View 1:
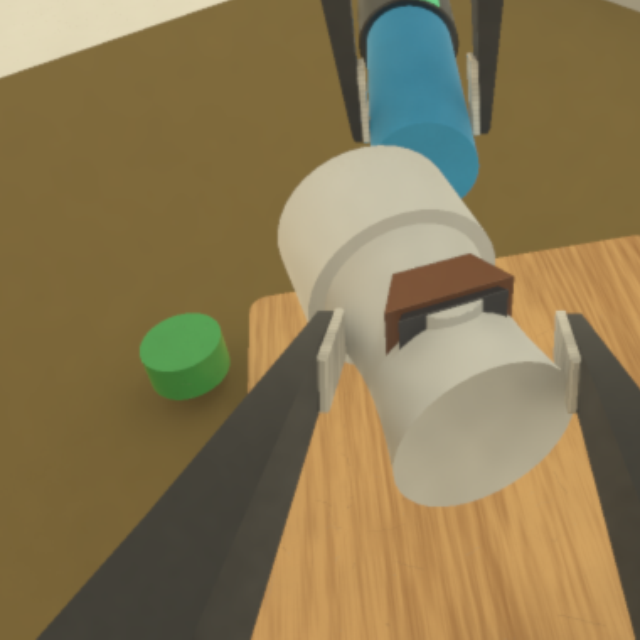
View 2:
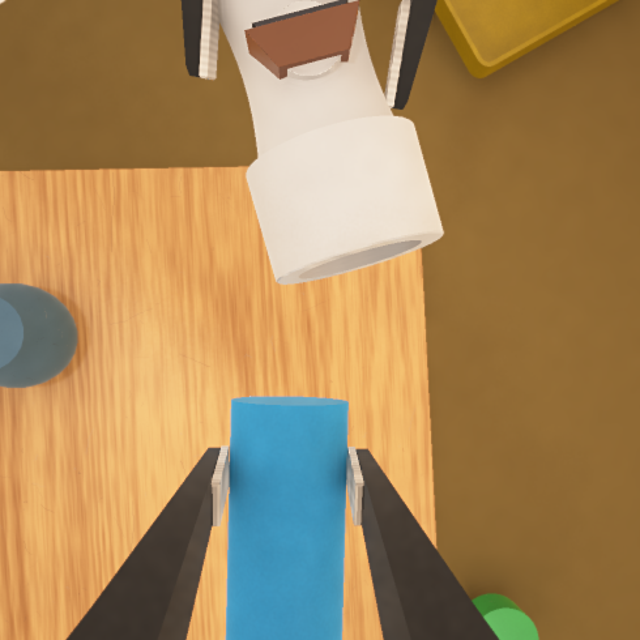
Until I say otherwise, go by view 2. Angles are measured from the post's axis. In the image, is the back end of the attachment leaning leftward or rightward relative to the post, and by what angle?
Leftward, 17.3°
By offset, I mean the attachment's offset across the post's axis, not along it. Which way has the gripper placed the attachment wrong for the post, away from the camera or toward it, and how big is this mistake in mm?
Toward the camera, 7.5 mm.
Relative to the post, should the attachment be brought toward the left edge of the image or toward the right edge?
It should be brought toward the left edge.
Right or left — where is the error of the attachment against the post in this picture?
Right
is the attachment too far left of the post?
no
